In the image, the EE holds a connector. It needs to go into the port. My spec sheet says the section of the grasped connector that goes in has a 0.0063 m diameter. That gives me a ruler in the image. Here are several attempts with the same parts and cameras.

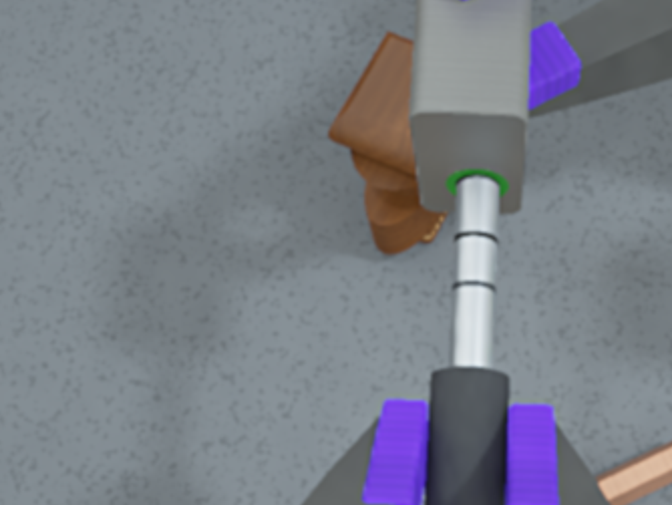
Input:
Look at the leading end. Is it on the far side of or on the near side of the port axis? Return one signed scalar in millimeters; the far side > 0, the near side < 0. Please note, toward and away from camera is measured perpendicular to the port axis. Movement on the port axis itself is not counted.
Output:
-2
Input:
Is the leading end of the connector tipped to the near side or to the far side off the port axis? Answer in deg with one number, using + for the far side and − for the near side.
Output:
-2
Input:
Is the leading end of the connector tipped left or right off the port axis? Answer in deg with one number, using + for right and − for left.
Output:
0
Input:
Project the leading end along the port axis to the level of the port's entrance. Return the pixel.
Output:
(478, 177)

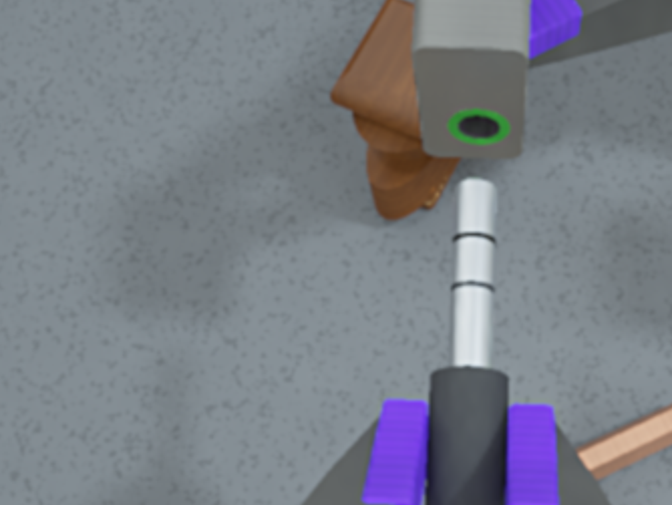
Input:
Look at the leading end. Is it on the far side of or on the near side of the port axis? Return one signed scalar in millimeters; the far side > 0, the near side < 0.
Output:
-1
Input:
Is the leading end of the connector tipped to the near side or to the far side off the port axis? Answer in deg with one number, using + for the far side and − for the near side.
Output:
-1
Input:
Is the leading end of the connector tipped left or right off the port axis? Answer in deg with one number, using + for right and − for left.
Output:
-1
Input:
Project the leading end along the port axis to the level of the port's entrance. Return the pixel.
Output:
(478, 122)

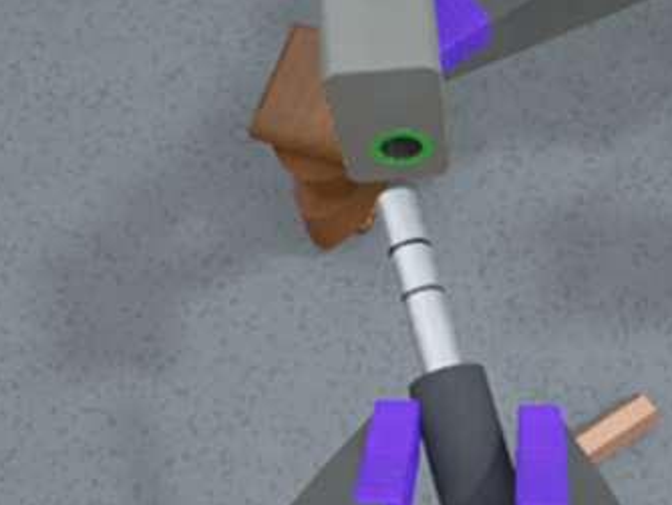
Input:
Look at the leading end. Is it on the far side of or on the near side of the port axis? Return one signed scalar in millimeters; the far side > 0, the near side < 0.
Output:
1
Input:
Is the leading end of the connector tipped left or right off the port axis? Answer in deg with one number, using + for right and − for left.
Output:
-10
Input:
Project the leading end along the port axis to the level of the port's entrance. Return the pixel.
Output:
(390, 153)

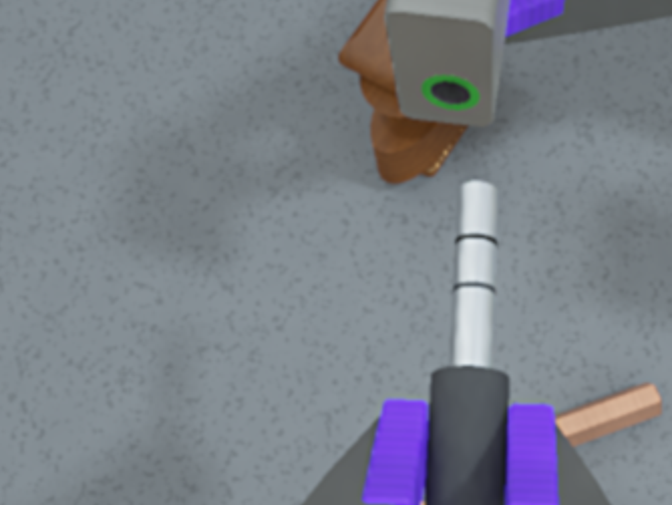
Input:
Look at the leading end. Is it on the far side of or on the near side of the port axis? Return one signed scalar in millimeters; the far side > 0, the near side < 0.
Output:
-8
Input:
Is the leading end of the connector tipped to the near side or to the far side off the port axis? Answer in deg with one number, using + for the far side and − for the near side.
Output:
2
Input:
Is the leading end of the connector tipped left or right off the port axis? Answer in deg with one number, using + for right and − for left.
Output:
-5
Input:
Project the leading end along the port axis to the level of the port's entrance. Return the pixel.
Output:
(494, 71)

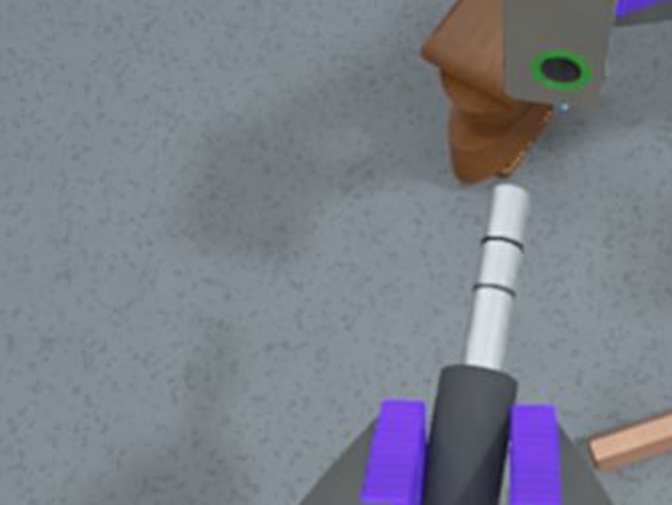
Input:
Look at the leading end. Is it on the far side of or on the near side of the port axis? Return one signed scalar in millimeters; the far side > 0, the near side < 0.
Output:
1
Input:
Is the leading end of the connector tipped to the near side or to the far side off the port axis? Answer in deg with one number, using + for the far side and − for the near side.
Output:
1
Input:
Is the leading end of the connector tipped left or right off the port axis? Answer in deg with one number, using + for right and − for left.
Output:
0
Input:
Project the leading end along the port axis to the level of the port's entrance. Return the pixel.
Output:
(532, 70)

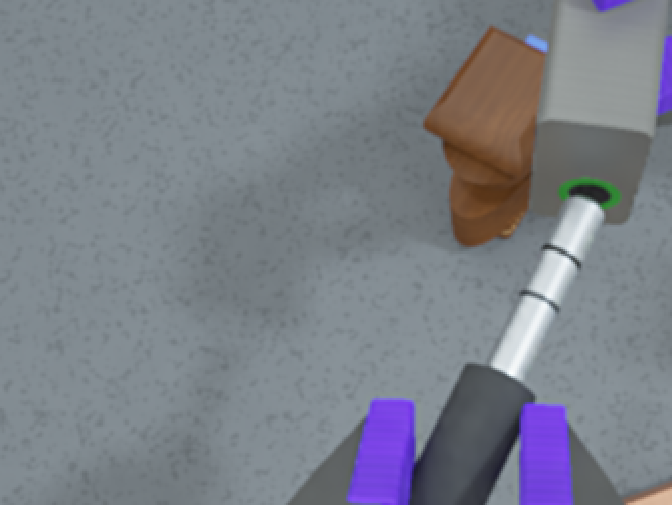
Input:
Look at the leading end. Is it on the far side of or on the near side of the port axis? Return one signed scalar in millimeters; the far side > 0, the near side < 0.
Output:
-3
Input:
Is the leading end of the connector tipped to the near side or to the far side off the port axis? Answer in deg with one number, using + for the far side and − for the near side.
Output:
-1
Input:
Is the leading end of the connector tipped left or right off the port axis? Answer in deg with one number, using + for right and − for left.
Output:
18
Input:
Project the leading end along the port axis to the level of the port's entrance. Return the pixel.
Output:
(589, 183)

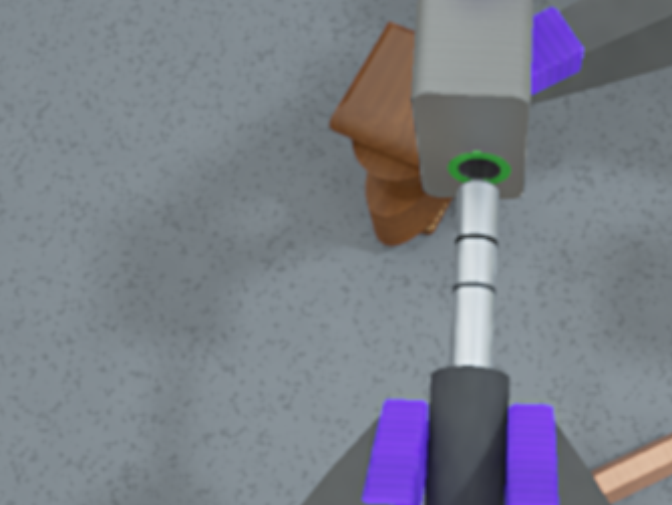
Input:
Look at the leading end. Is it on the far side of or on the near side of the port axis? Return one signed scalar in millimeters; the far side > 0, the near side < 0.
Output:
0
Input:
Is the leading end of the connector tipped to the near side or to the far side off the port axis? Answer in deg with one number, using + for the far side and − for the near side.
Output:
0
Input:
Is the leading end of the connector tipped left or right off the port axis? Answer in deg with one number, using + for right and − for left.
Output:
0
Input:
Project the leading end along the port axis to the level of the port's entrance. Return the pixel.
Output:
(479, 169)

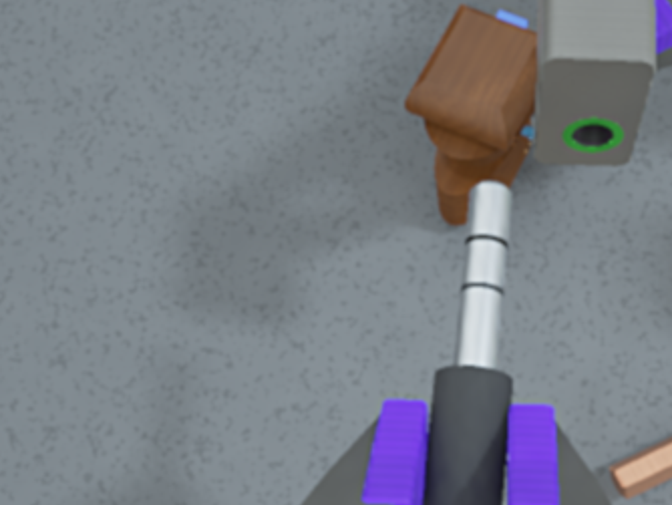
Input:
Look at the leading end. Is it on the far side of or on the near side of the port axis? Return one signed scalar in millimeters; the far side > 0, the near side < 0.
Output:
-4
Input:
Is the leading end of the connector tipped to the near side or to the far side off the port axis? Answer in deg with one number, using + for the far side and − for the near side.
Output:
1
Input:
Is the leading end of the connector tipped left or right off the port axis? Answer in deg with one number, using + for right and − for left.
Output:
3
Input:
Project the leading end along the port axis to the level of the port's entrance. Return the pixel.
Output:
(494, 120)
